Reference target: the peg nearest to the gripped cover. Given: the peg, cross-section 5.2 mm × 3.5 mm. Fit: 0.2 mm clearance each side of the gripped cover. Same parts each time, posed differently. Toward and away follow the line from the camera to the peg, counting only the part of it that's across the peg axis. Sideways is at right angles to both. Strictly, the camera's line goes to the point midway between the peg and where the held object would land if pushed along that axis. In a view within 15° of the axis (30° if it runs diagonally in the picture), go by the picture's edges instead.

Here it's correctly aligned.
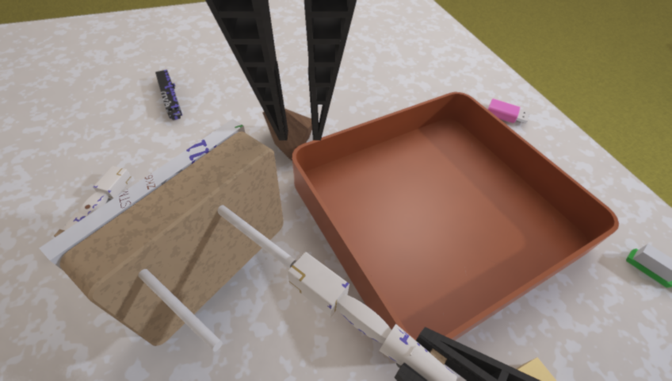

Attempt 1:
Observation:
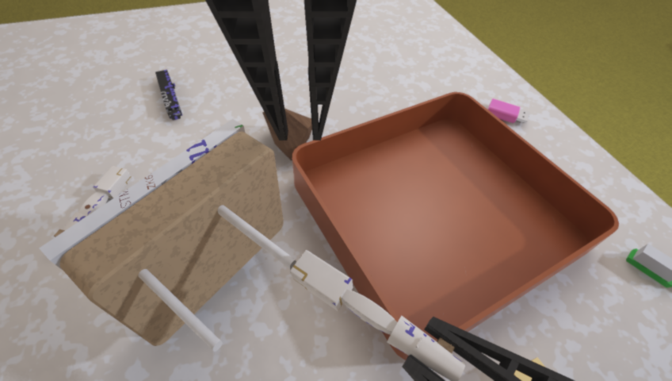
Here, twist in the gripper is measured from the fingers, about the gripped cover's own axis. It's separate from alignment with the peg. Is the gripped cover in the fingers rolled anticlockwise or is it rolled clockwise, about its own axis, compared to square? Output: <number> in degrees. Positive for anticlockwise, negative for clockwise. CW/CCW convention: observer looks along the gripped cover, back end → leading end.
0

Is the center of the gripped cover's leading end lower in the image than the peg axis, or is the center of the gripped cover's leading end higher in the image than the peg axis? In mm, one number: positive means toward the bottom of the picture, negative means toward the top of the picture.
-1.4

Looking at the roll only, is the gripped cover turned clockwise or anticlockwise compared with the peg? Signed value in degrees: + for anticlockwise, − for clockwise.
10
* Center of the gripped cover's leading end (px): (300, 265)
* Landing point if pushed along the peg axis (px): (295, 261)

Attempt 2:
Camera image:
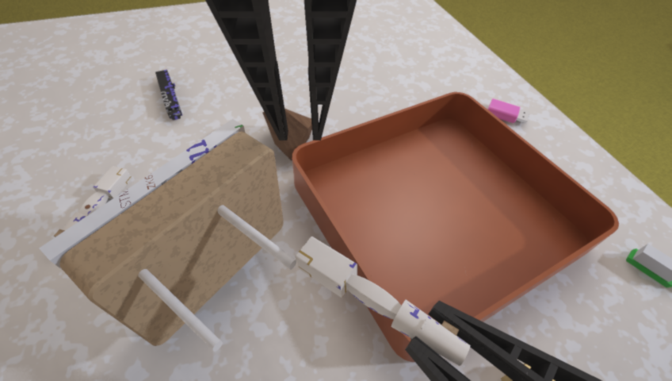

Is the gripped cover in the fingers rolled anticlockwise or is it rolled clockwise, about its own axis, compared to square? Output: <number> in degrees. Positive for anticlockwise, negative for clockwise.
0

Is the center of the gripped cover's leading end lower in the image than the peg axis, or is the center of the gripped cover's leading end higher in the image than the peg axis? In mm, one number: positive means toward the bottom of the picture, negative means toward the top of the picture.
-6.3

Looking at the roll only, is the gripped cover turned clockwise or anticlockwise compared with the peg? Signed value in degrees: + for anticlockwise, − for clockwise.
5

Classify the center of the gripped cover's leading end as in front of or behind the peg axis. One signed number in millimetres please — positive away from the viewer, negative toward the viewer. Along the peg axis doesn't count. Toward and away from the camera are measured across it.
0.2

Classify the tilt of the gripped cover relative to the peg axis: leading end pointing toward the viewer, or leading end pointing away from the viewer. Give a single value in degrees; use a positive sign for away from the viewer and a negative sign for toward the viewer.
2
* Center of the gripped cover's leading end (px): (305, 252)
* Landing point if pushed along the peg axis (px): (303, 251)

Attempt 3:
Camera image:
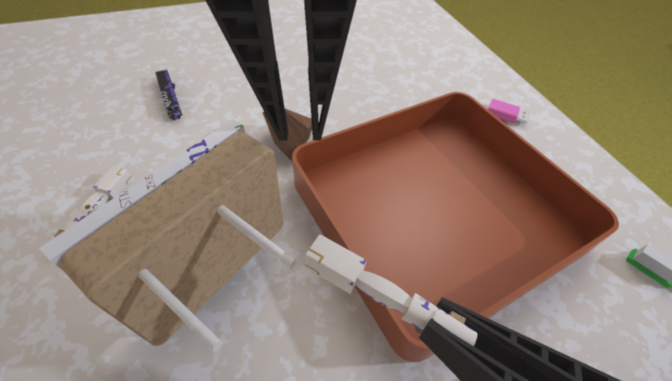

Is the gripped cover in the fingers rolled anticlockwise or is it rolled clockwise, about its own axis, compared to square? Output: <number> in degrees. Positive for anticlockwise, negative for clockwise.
30

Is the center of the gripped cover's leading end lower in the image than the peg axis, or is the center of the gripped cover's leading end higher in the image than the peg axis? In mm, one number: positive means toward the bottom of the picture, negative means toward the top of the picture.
-8.4

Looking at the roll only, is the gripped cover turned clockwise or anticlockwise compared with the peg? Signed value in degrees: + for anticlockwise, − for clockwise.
1

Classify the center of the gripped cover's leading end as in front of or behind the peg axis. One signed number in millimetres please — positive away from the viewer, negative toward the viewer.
0.7

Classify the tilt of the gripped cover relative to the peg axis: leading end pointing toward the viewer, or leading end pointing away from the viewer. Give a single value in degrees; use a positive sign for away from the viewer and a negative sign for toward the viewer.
-5
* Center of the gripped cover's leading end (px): (312, 250)
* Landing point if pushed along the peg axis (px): (306, 247)

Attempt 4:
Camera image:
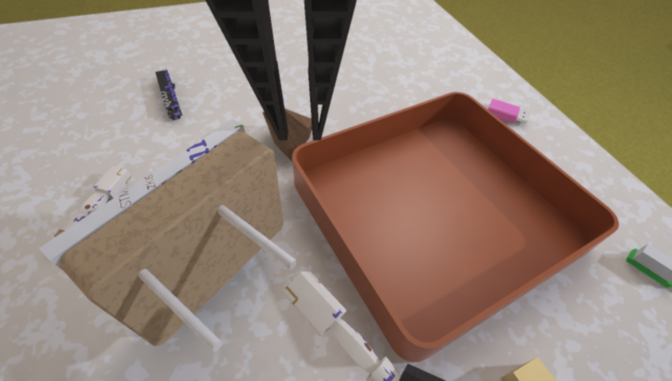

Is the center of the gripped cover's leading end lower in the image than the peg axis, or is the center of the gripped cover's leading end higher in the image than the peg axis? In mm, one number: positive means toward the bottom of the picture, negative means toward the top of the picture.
4.0

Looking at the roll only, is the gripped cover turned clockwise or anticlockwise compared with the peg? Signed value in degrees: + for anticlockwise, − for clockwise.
28
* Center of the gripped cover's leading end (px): (296, 281)
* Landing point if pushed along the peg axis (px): (287, 273)

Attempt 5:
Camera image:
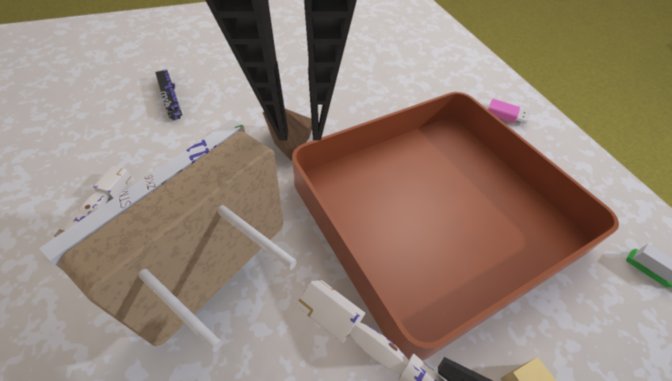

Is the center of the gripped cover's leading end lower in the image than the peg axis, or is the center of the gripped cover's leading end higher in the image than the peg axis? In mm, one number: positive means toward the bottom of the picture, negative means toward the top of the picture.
4.3

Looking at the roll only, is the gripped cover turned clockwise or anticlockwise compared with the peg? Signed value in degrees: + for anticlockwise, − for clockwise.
32

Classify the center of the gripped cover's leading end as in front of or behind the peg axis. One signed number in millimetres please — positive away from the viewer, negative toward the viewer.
-0.6

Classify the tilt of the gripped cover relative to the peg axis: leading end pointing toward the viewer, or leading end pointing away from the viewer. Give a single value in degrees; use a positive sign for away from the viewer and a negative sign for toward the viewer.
1
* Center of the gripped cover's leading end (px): (308, 292)
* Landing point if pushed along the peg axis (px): (285, 273)
